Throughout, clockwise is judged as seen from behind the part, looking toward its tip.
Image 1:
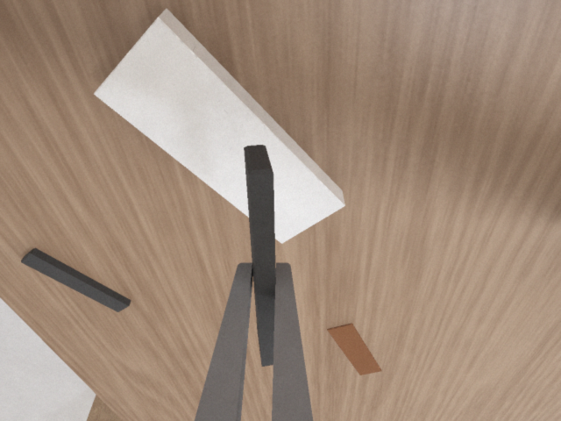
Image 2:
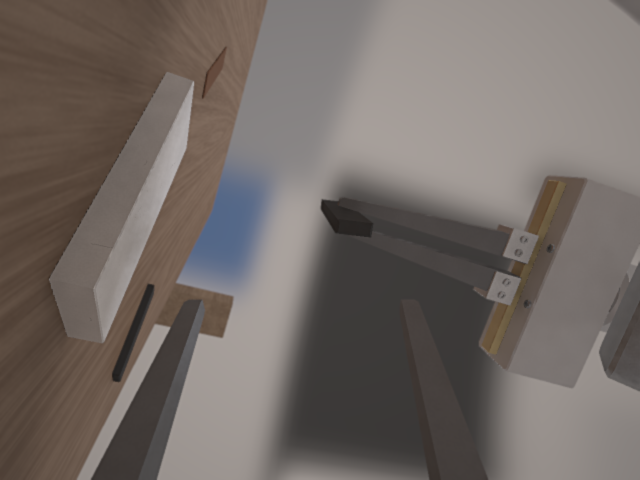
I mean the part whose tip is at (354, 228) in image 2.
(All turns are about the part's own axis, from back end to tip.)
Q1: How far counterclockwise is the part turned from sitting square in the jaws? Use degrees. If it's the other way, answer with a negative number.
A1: -10

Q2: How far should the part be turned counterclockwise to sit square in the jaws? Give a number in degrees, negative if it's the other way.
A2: 10
